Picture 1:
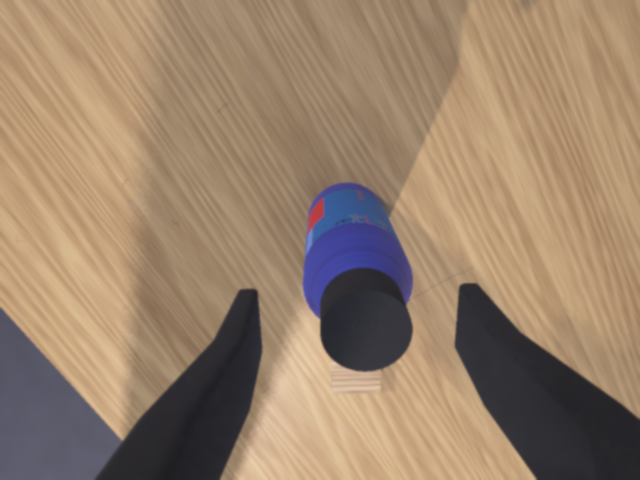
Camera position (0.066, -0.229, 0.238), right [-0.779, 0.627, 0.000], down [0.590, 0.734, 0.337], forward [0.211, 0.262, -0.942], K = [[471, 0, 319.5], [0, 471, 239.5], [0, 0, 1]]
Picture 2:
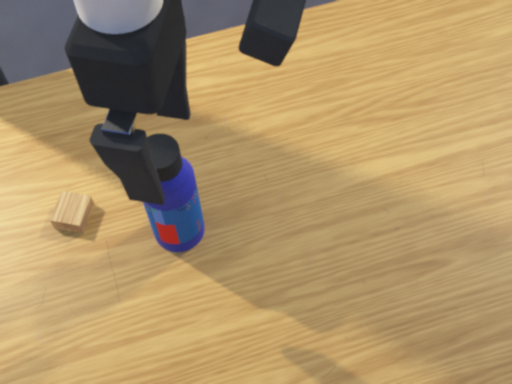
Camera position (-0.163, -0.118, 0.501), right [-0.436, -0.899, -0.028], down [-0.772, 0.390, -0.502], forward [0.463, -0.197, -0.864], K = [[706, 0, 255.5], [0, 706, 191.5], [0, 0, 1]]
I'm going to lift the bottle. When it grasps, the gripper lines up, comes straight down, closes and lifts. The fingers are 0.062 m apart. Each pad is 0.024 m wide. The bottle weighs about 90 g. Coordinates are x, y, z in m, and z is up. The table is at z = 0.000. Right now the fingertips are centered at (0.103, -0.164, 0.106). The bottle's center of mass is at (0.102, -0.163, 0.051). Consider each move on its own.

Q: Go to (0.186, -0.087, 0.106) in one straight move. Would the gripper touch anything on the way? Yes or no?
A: No

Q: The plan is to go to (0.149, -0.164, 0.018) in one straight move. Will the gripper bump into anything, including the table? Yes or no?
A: Yes

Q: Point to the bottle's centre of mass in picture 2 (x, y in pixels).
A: (170, 197)
